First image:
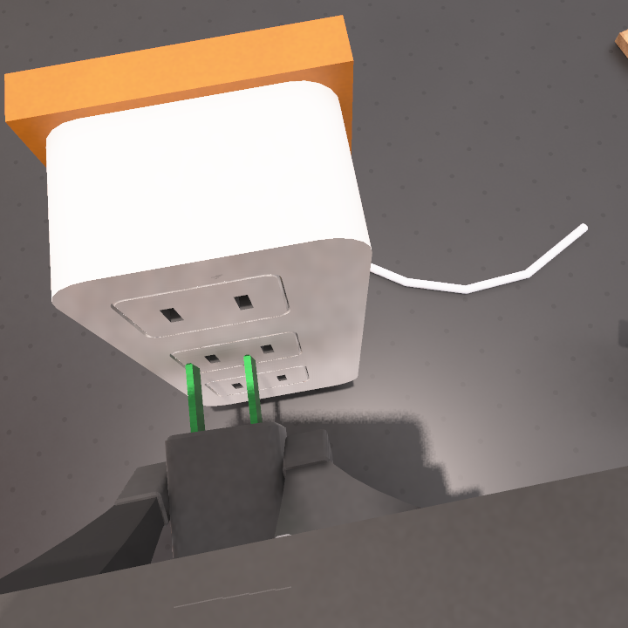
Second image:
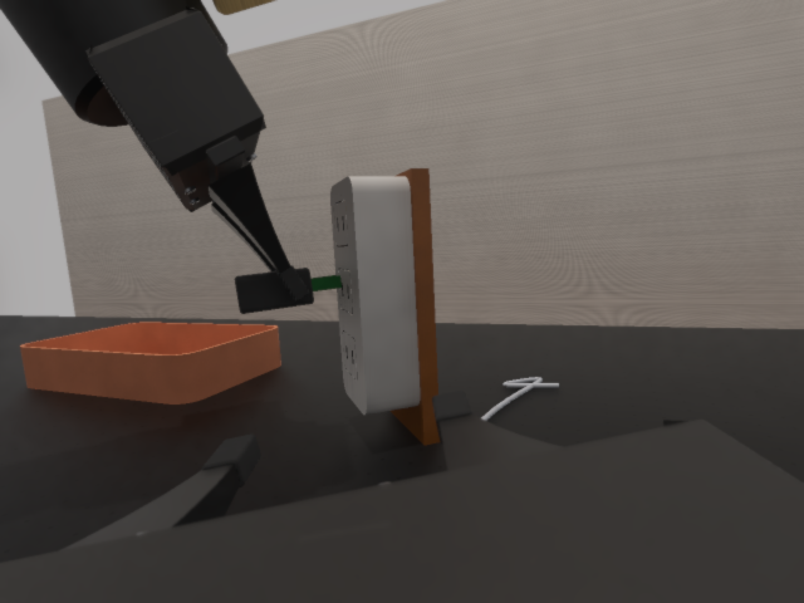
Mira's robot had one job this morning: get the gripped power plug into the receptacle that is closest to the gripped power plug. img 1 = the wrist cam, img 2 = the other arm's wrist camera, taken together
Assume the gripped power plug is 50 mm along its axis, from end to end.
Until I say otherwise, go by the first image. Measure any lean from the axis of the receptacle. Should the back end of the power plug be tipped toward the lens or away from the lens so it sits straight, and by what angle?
Toward the lens, 4°
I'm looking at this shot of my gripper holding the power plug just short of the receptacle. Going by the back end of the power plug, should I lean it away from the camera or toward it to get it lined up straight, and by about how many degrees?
Toward the camera, 4°
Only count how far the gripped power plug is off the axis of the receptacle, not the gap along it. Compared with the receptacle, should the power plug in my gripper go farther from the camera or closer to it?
It should go farther from the camera.
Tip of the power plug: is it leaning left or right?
Right.
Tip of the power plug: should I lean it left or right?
Left.
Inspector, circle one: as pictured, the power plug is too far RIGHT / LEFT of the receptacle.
Left
